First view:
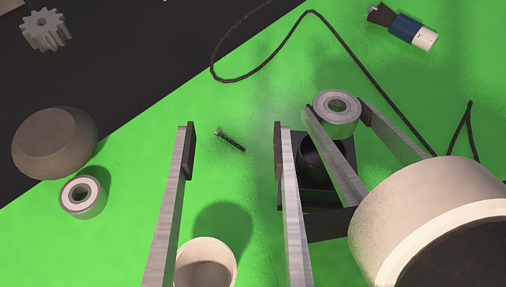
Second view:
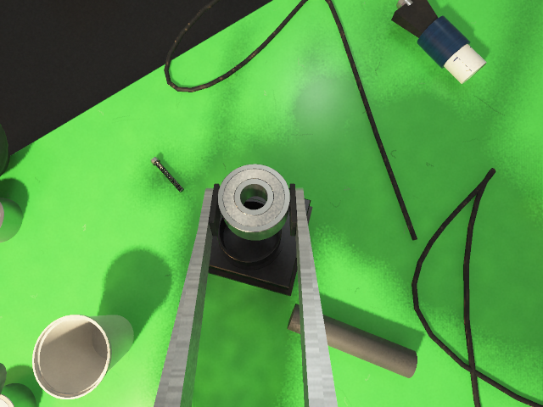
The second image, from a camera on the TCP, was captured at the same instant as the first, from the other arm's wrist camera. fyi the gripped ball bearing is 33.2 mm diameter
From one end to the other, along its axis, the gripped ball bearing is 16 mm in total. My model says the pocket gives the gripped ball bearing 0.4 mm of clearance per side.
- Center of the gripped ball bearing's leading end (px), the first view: (332, 121)
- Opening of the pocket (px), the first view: (322, 149)
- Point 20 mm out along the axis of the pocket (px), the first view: (327, 132)
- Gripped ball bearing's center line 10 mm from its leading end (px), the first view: (335, 111)
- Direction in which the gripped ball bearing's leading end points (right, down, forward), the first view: [-0.01, 0.63, 0.78]
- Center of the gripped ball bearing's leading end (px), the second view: (255, 208)
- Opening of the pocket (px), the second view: (249, 229)
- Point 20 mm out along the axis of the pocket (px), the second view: (246, 220)
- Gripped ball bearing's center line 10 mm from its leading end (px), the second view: (254, 201)
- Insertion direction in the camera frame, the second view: [0.00, 0.31, 0.95]
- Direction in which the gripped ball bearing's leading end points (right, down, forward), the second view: [0.00, 0.33, 0.94]
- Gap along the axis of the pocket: 24 mm
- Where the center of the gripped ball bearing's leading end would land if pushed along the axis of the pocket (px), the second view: (257, 220)
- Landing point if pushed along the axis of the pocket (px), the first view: (326, 142)
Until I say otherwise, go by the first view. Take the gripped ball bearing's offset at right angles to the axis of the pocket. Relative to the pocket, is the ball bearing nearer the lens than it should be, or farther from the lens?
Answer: Farther
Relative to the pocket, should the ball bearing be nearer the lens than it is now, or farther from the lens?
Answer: Nearer
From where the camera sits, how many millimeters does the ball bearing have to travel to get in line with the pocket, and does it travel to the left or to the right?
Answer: 2 mm, to the left
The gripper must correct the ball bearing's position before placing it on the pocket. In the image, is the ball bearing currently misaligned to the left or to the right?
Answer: To the right
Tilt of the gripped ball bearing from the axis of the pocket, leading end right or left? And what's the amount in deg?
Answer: 0 deg
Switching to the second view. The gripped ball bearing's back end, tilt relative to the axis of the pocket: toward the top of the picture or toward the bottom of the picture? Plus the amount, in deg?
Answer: Up, 1 deg
